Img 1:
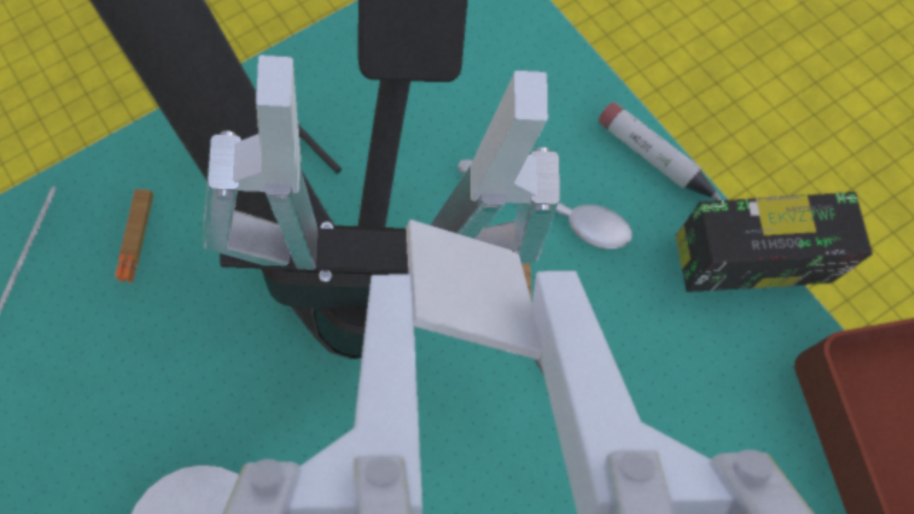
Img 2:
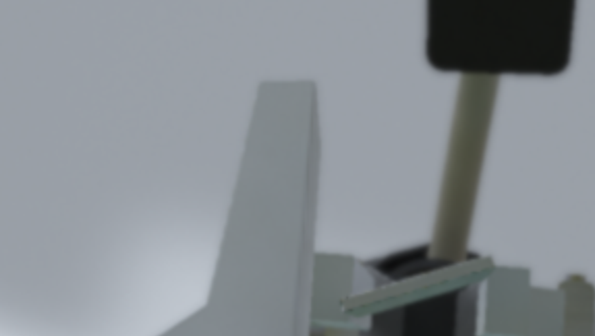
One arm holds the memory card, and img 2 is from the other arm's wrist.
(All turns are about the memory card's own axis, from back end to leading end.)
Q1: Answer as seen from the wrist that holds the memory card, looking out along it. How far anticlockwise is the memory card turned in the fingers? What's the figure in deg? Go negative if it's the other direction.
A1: -20.9
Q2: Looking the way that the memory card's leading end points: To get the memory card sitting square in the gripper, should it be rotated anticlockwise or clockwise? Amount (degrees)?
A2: Anticlockwise, 20.9°
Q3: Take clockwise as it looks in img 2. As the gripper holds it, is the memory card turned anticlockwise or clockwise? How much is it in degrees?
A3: Anticlockwise, 20.9°
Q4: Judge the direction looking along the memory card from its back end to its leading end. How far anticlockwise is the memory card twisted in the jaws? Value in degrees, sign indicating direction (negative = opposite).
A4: -20.9
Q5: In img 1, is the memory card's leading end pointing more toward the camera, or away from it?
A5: Away
